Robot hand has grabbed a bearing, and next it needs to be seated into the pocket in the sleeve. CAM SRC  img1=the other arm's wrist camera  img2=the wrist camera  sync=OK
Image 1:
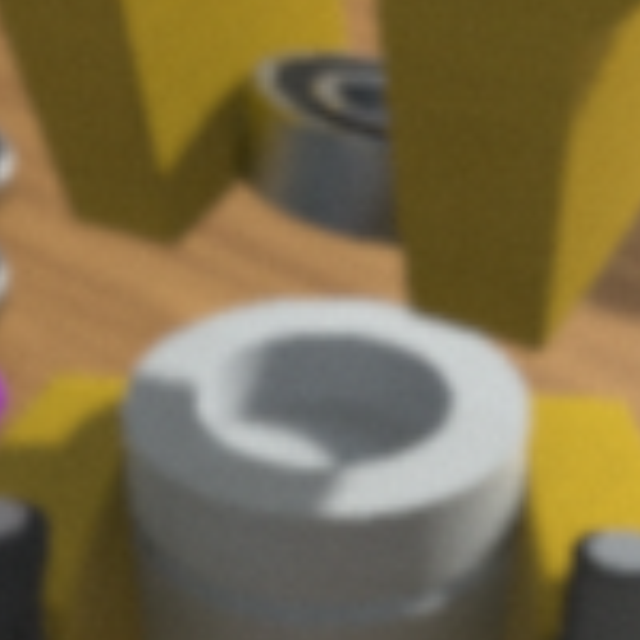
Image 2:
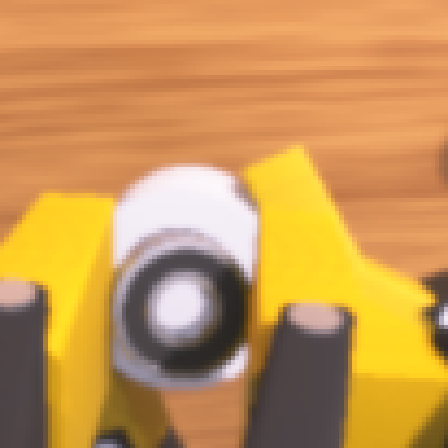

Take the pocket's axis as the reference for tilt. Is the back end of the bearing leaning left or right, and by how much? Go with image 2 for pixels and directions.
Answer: Right, 11°
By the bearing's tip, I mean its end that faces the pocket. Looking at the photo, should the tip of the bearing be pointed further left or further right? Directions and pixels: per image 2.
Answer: It should be pointed further right.
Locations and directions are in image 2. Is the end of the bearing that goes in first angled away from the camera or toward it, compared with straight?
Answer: away
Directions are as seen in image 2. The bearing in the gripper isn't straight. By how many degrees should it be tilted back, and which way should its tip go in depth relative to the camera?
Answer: 8°, tip toward the camera
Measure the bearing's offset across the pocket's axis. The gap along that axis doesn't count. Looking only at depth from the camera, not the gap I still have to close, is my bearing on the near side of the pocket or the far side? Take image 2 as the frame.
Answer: It's on the near side.
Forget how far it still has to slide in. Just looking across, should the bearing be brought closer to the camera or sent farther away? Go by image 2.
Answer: farther away
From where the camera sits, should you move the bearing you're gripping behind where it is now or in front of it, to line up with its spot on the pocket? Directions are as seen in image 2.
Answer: Behind
